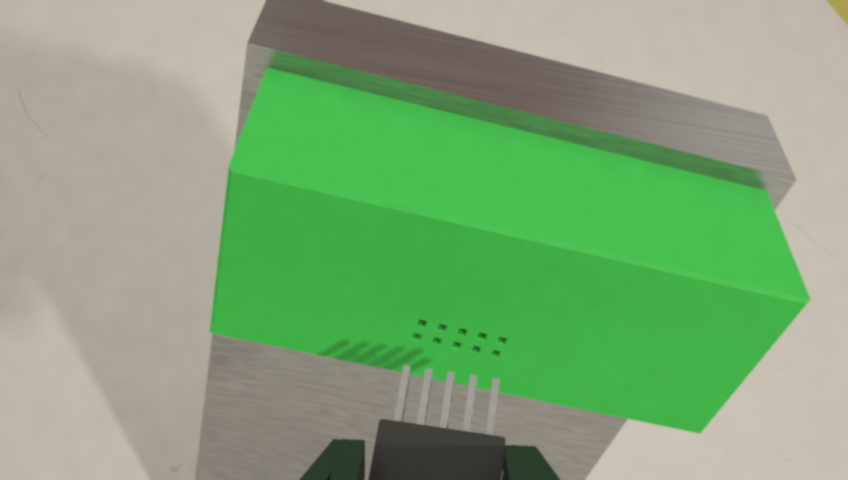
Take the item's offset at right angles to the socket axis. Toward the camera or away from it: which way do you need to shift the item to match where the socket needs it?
Away

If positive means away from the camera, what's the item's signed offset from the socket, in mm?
-2.2 mm

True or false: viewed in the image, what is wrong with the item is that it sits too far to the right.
False

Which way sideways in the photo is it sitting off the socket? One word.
left

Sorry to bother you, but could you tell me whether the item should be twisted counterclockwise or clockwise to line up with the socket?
Clockwise

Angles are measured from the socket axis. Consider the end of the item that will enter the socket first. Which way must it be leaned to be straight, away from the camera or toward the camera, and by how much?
Away from the camera, 20°

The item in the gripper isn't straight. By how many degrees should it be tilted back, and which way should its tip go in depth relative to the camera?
20°, tip away from the camera

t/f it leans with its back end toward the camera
false

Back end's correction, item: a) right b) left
a

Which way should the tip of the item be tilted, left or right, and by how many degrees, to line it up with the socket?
Left, 6 degrees
